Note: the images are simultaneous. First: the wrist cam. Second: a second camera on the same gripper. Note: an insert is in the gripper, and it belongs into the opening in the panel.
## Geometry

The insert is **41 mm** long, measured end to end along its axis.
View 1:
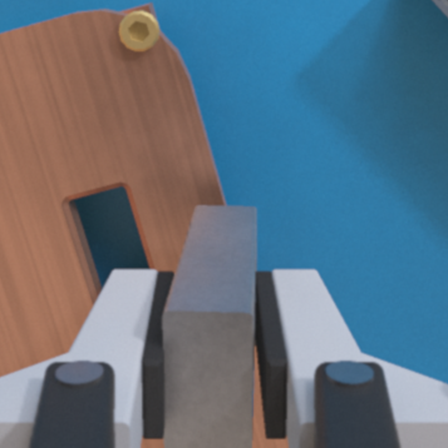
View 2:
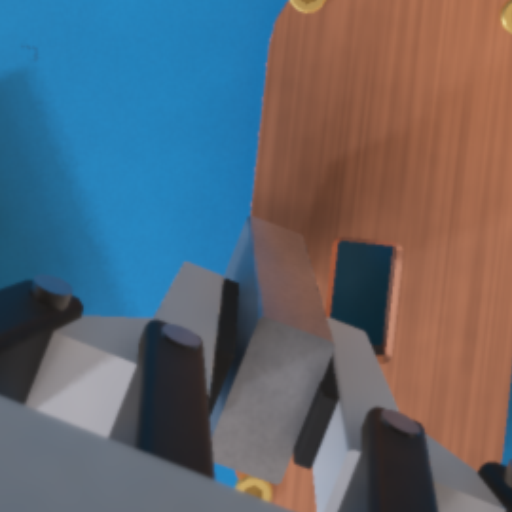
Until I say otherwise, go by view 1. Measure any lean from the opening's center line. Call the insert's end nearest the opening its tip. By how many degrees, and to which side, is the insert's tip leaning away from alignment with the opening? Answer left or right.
3 degrees, right
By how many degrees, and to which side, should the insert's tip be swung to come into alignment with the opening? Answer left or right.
3 degrees, left
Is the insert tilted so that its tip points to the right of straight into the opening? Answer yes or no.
yes
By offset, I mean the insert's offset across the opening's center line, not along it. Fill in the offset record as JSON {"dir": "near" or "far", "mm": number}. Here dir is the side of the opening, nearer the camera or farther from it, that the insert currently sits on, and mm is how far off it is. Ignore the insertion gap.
{"dir": "near", "mm": 3.7}
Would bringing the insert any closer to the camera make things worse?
Yes
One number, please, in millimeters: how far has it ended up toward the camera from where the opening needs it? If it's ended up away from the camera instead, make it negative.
+3.7 mm
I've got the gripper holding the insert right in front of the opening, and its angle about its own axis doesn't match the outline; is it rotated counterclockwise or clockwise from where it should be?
It's rotated 15° clockwise from where it should be.
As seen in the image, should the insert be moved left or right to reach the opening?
Left
